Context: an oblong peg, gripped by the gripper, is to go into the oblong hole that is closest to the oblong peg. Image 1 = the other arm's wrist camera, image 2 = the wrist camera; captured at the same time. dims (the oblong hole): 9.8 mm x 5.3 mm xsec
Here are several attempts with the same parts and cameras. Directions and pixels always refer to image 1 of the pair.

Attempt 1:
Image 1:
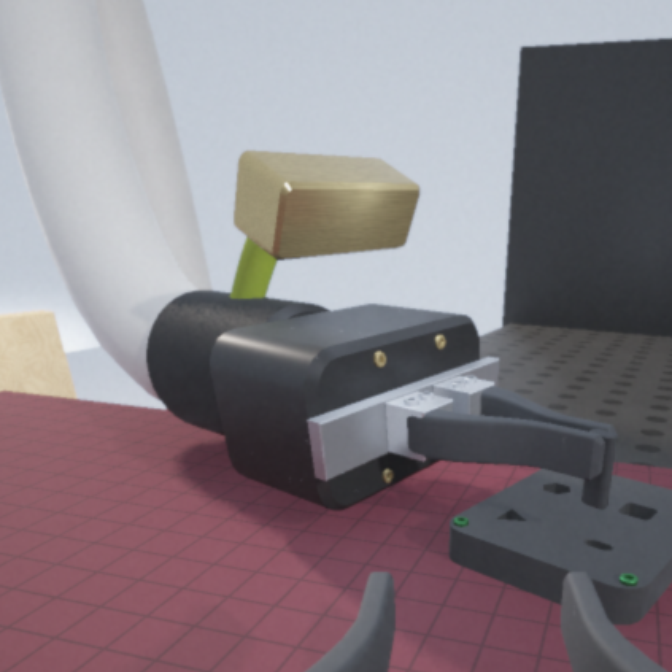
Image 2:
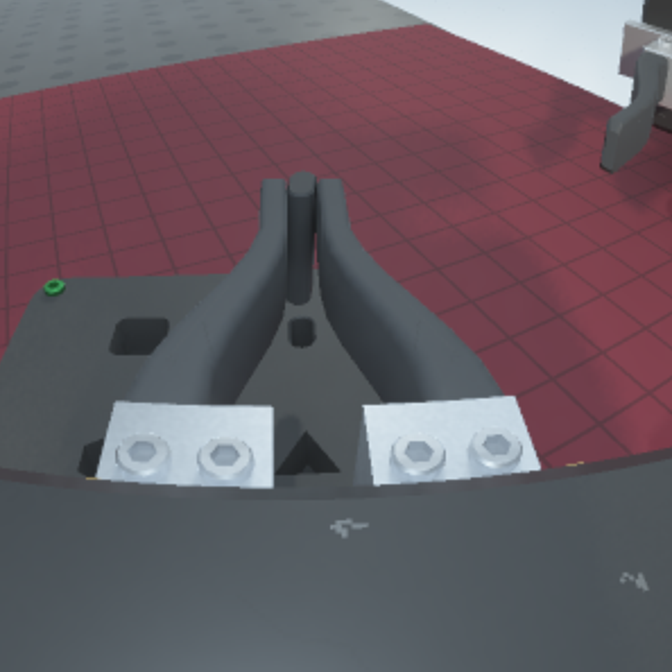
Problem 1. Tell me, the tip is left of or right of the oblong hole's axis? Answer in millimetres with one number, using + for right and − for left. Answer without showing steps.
-3.7

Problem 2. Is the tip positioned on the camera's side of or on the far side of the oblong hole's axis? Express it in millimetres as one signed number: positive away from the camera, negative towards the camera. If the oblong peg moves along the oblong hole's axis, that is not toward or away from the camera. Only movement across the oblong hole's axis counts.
1.3

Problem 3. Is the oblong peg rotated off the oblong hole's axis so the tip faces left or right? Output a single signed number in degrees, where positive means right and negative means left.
1

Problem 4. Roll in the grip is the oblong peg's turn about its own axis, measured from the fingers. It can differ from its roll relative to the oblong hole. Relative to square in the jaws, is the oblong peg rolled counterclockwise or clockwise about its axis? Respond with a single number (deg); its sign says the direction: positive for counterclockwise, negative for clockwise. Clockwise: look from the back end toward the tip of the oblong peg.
-9
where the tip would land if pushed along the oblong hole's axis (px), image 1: [588, 541]

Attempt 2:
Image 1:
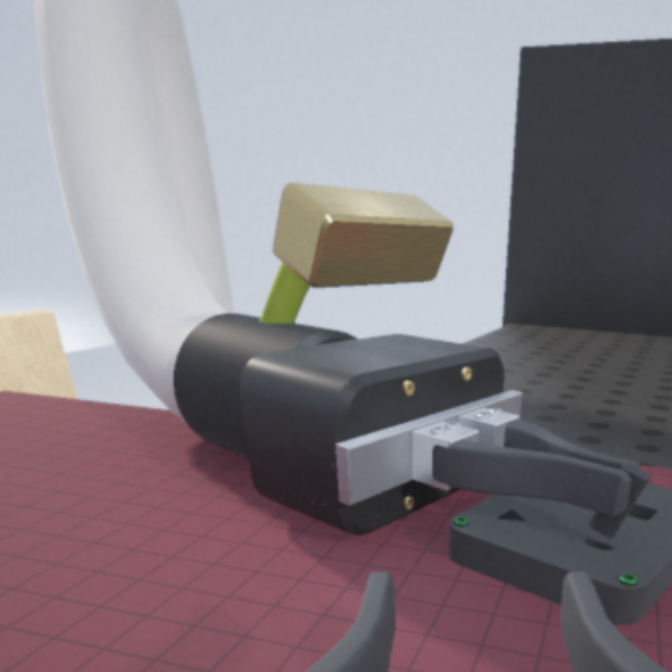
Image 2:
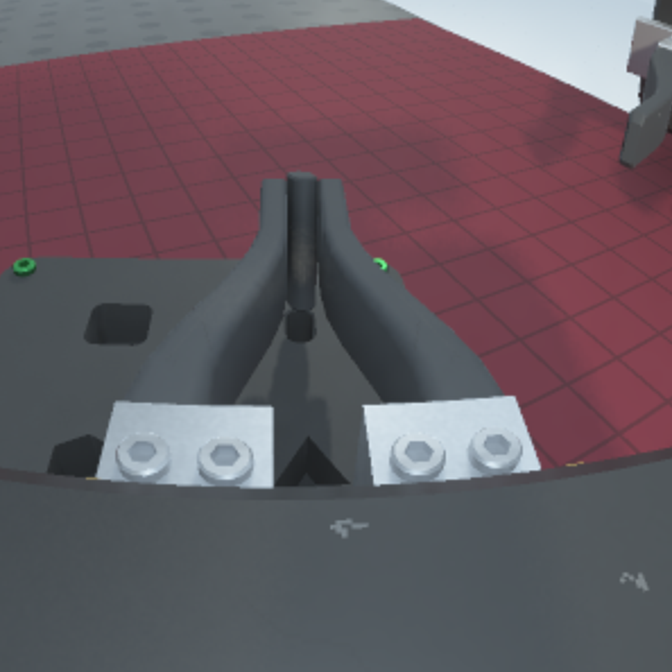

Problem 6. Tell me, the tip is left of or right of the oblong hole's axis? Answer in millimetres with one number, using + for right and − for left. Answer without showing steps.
-0.2

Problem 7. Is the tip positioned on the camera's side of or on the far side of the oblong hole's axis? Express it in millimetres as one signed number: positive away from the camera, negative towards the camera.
0.1

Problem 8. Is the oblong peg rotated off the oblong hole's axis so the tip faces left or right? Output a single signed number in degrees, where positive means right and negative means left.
-18

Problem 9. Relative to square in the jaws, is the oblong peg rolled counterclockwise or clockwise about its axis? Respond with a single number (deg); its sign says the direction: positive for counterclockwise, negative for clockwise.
9
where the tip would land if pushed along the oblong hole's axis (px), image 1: [598, 544]

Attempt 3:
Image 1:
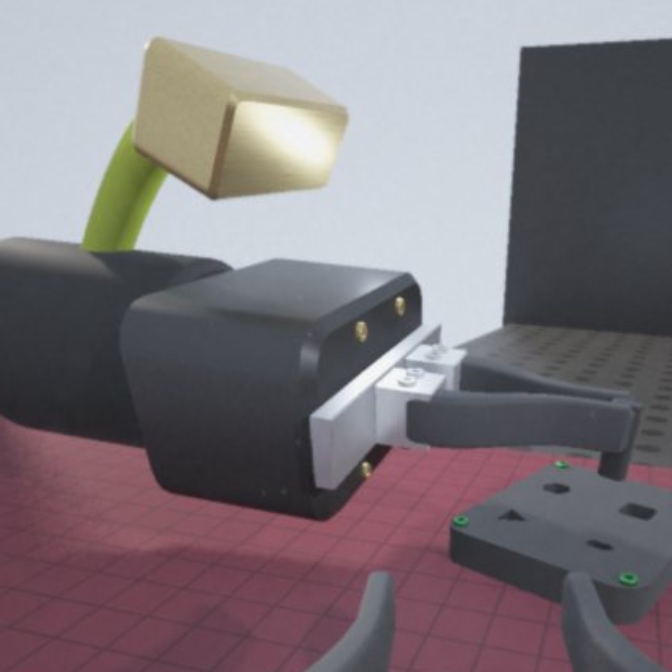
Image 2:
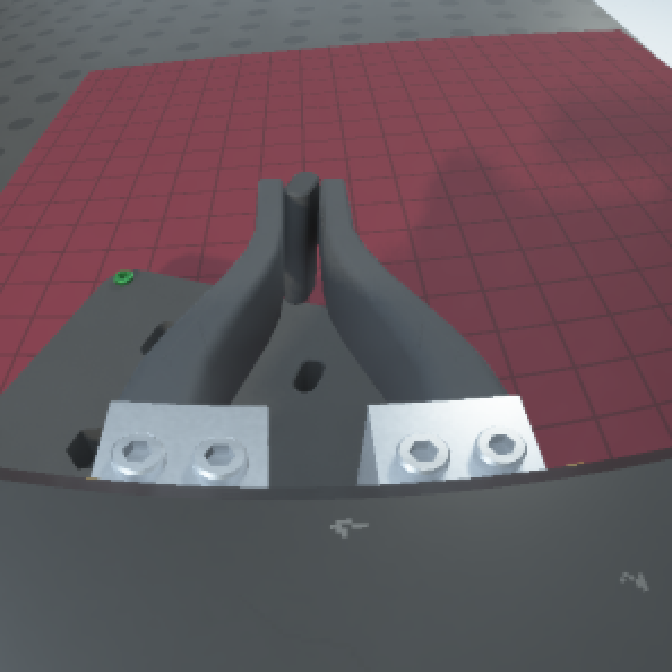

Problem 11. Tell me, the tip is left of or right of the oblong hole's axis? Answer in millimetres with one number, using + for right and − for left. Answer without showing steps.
0.2

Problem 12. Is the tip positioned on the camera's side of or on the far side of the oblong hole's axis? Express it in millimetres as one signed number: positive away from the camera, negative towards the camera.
0.0

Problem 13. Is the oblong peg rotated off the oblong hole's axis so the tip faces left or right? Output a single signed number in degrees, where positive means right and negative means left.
-3

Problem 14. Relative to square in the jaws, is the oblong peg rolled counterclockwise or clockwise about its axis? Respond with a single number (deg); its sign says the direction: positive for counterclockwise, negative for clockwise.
-22
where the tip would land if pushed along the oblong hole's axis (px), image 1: [599, 544]

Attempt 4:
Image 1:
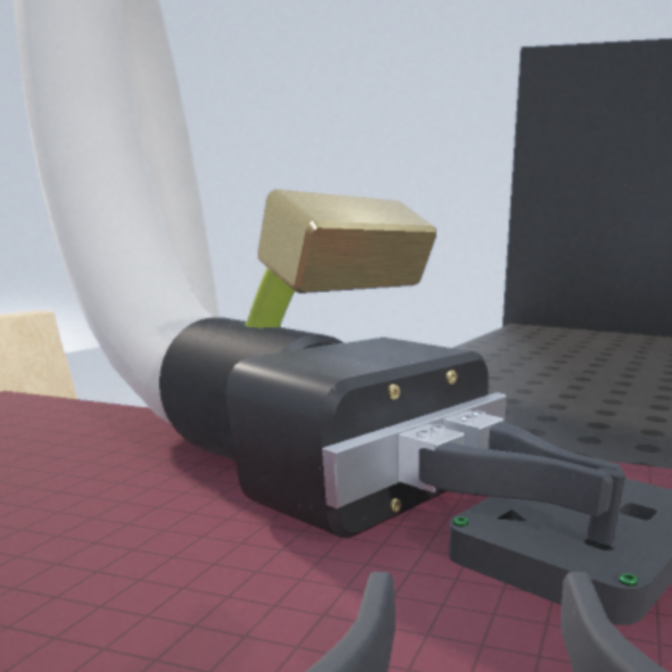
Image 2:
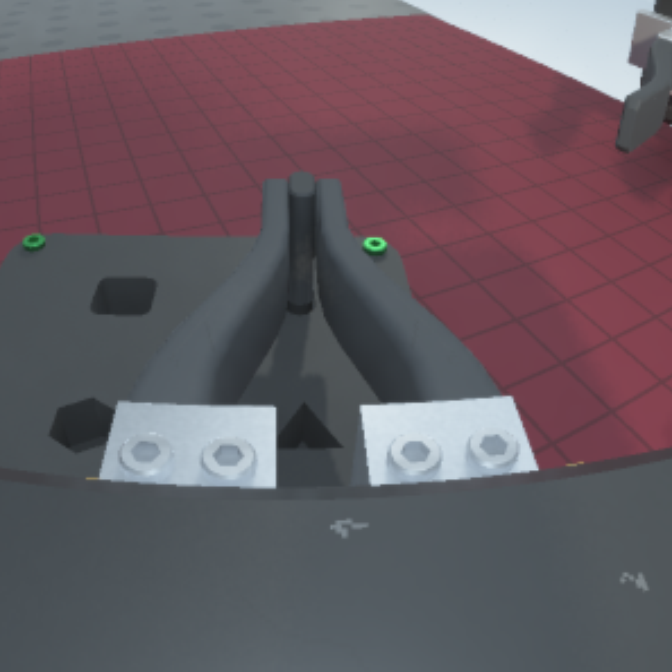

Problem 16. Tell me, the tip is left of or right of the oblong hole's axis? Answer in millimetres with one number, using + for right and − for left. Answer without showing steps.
0.0

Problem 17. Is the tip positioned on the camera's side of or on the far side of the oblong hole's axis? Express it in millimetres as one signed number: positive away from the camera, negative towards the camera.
0.0

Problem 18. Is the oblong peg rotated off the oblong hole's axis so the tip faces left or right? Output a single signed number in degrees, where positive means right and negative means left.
0

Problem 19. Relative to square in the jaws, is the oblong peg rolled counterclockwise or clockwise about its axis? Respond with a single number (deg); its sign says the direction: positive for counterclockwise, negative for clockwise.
0
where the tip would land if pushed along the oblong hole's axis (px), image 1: [599, 544]
